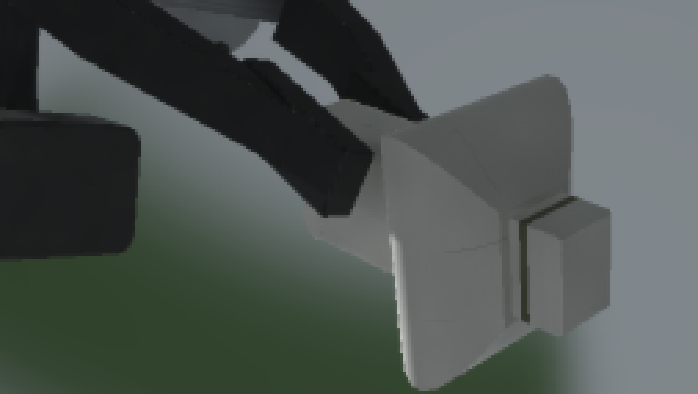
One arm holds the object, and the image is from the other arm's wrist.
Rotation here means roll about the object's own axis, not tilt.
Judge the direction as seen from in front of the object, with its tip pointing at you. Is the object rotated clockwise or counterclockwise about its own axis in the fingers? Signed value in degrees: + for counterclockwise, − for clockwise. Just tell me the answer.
+20

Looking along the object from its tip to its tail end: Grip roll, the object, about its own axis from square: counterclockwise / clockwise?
counterclockwise

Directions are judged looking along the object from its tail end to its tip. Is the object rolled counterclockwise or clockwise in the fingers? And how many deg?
clockwise, 20°

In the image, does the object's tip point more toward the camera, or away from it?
toward
